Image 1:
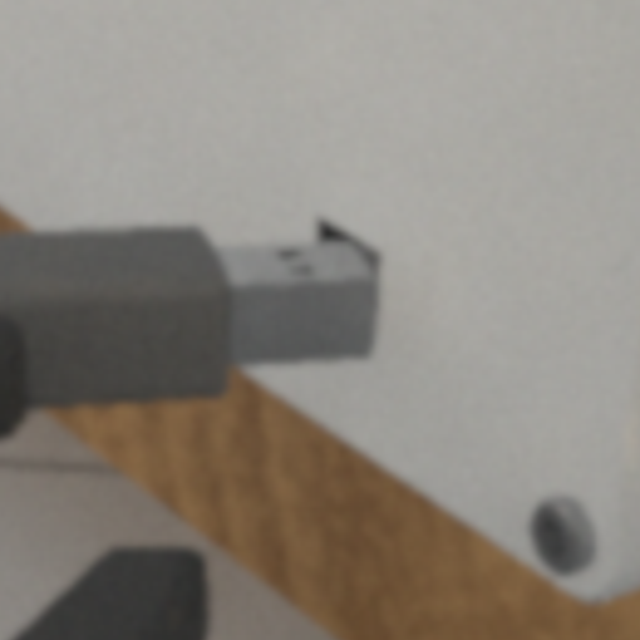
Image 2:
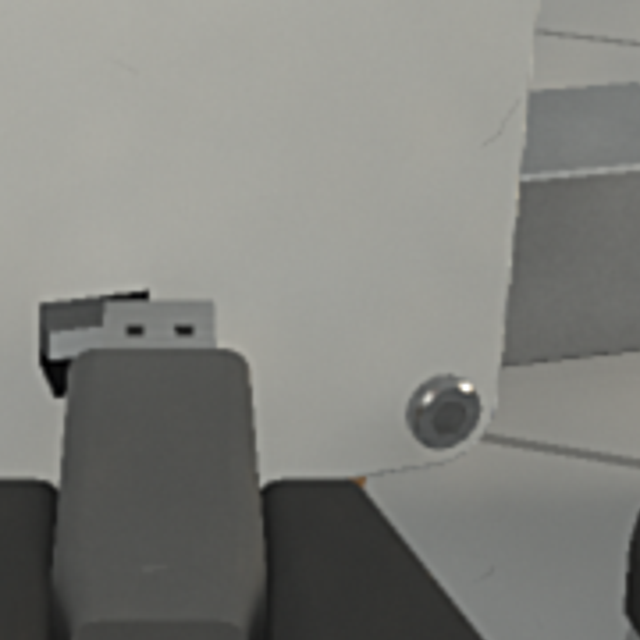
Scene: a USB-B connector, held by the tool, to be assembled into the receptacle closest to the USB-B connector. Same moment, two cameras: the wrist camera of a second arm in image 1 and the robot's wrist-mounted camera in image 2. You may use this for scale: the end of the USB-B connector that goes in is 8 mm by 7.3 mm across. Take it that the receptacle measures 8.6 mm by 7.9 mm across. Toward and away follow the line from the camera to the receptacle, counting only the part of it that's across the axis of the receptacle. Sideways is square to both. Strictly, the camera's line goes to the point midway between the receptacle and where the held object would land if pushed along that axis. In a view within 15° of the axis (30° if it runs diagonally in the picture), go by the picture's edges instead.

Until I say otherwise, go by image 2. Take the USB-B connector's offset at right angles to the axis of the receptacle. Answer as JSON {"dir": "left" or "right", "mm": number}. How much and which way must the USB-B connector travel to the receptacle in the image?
{"dir": "left", "mm": 3.7}
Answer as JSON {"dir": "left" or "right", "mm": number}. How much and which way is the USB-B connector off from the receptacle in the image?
{"dir": "right", "mm": 3.7}
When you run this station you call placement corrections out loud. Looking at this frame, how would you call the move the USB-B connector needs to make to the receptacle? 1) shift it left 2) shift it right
1
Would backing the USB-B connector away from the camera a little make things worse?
Yes
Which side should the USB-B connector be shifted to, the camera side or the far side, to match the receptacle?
The camera side, 2.7 mm.
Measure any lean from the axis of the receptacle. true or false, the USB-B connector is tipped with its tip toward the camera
false
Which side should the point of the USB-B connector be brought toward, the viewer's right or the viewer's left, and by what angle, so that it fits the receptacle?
The viewer's left, 15.8°
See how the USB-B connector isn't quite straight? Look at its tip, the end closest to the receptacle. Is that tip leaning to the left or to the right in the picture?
Right
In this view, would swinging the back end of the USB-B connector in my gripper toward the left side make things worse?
Yes
